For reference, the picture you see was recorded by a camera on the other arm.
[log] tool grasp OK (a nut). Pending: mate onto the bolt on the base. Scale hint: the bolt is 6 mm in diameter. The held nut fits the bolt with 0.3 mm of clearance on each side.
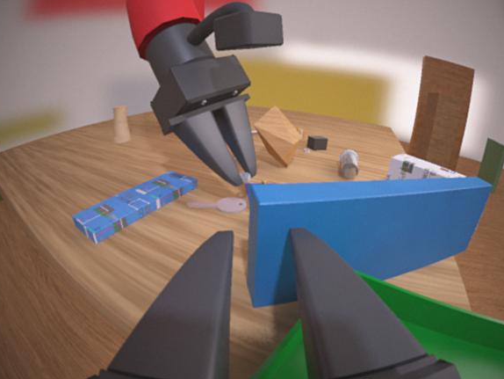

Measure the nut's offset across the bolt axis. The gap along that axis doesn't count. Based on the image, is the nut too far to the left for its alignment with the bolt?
Yes

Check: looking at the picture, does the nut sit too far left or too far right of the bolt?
Too far left

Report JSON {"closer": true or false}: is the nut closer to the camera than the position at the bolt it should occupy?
{"closer": true}
